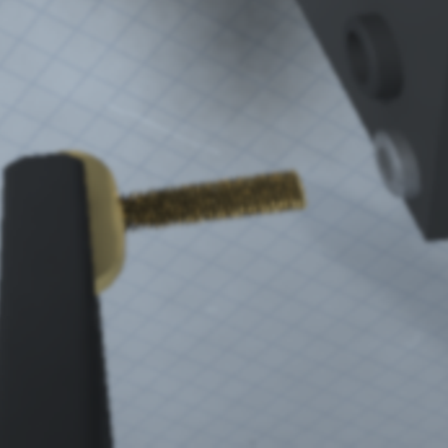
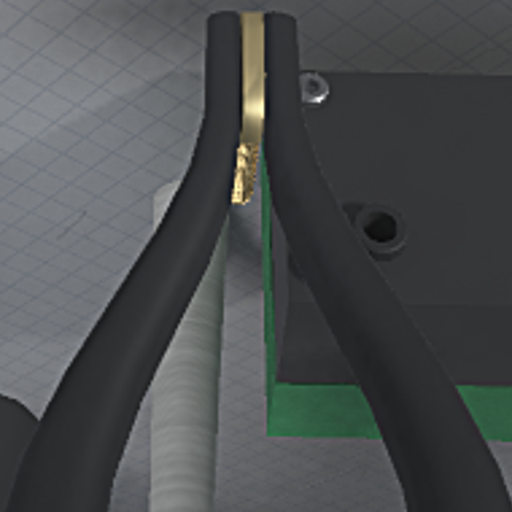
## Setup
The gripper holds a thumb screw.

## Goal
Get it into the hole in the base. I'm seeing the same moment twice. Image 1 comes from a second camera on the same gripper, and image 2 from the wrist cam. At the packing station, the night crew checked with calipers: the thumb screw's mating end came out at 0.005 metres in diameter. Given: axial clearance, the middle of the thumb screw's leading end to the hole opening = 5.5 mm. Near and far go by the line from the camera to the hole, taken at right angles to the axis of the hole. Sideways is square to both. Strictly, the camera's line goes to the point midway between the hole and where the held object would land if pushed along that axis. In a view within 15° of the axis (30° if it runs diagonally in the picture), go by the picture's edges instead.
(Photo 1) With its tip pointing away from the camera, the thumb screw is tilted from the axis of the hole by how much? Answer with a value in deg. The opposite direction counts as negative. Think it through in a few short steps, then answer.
If it were straight, the thumb screw would be seen about 78° from end-on
It's seen about 75° from end-on
Its back end leans 78 - 75 = 3° closer to the camera, so its tip points farther from the camera
=> 3

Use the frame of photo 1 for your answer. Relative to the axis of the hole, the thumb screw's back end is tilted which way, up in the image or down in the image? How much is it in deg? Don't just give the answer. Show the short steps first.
Tip at [299, 189]
20 mm back along its center line: [146, 209]
If it were straight, that would be at [145, 205]
The difference has a component of 4.3 px down in the image
At about 8.72 px/mm, that's 4.3 / 8.72 = 0.5 mm
Its back end leans asin(0.5 / 20) = 1° that way, so its tip points up in the image
=> 1° down

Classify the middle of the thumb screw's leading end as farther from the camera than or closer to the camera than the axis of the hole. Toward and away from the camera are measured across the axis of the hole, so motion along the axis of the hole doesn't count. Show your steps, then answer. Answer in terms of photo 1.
Photo 1: tip at [299, 189], hole at [357, 57]
Photo 2: tip at [237, 191], hole at [380, 226]
Let g be the gap along the axis, d the offset away from photo 1's camera, and s the offset downward in photo 1
s ≈ 13.7 mm
In photo 1 it looks 10.7 mm out along the axis: 0.95 g + 0.31 d - 0.02 s = 10.7
In photo 2 it looks -23.0 mm across the axis (right is positive): -0.91 d - 0.41 s = -23.0
Solving: g = 5.3 mm, d = 19.1 mm
=> Farther
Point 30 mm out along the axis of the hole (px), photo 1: [94, 86]
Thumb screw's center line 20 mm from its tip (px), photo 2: [245, 118]
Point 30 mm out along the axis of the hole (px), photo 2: [407, 110]
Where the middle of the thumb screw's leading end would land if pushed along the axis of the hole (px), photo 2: [236, 211]
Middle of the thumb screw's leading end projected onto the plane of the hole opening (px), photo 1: [342, 184]

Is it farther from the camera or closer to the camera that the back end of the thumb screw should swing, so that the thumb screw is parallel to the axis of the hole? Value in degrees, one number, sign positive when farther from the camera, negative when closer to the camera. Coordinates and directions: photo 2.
3

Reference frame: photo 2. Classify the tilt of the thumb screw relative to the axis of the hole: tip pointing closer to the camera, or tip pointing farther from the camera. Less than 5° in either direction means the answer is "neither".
neither
